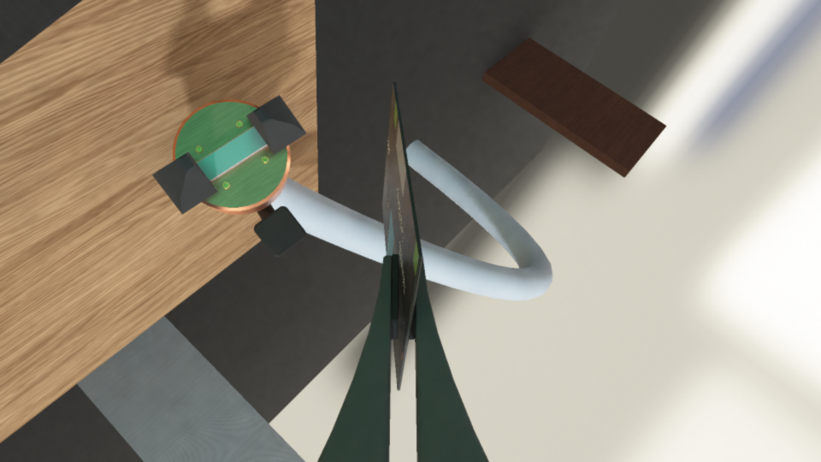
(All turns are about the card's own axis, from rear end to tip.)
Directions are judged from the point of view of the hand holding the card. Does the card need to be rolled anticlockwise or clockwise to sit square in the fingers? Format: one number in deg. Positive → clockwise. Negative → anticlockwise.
-6
